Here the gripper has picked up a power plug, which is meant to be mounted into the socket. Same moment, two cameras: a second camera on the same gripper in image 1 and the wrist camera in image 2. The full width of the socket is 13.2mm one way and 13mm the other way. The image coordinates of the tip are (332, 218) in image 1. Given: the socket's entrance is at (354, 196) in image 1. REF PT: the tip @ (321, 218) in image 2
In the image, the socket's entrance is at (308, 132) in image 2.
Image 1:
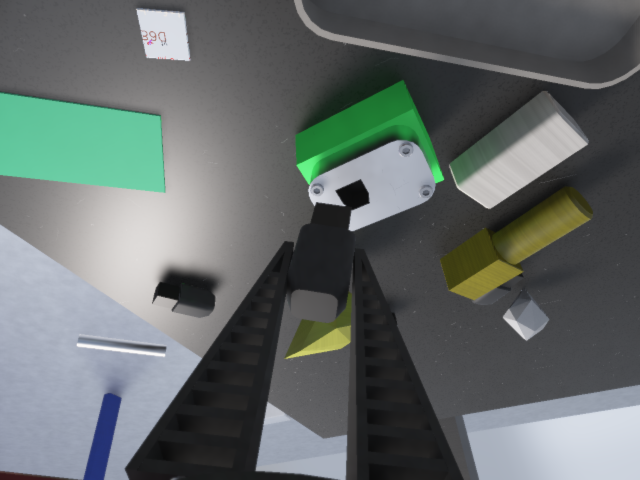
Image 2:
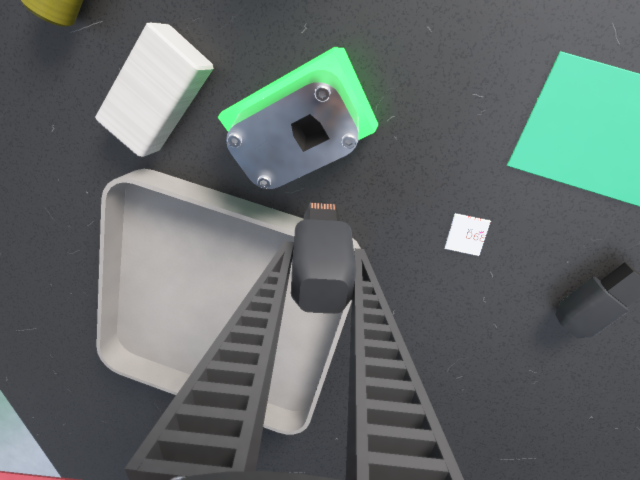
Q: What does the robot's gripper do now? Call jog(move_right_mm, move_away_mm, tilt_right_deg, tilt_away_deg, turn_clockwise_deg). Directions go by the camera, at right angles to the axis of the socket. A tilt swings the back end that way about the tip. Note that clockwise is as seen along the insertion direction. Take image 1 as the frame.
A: jog(8.3, 14.9, 5, -3, -34)
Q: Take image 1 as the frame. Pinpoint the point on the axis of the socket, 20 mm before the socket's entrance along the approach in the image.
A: (353, 221)
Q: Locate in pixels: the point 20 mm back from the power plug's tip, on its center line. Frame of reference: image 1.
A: (324, 256)
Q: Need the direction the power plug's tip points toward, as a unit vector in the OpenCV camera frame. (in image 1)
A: [0.15, -0.64, 0.75]
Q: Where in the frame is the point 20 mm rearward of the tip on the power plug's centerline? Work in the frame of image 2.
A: (322, 251)
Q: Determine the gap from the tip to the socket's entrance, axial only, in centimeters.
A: 4.03 cm
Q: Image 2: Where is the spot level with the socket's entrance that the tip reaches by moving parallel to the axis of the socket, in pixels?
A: (327, 165)
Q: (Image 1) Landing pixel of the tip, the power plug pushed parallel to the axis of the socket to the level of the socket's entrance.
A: (337, 165)
